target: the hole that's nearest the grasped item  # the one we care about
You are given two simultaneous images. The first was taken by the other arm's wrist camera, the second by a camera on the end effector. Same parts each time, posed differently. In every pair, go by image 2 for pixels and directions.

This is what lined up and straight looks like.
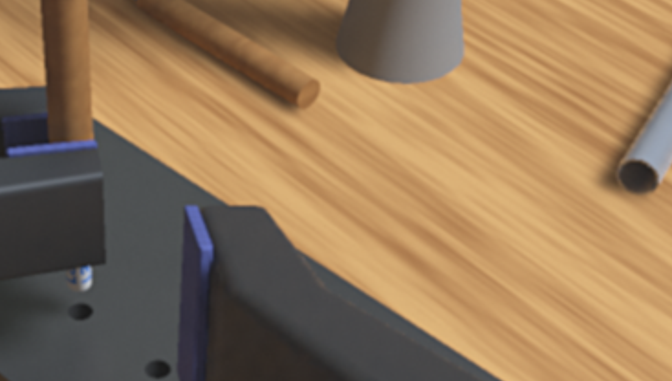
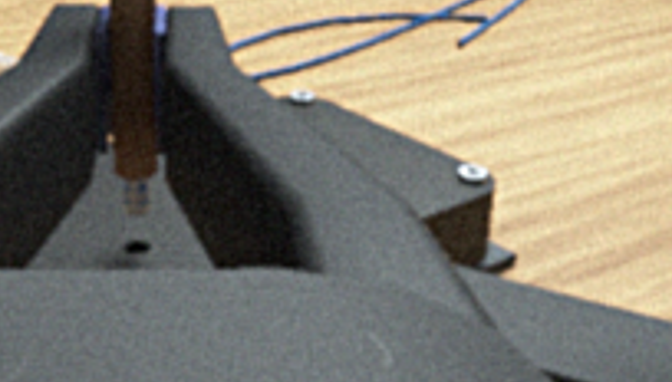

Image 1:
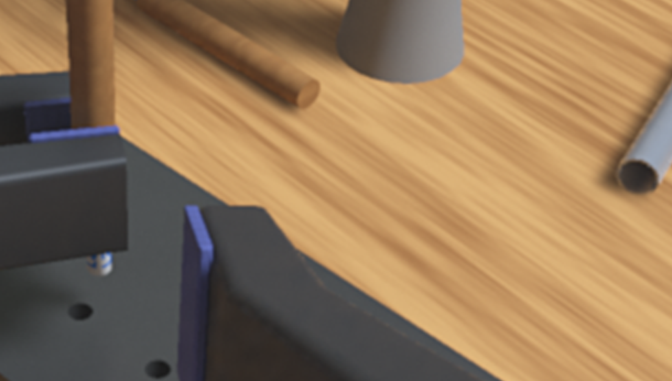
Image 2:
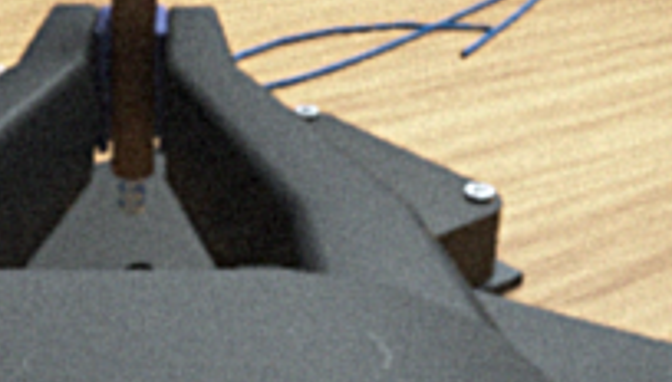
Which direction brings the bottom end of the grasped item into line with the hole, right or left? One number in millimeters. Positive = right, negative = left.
+1

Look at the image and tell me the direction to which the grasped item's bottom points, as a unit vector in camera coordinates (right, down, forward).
[-0.05, 0.92, 0.39]
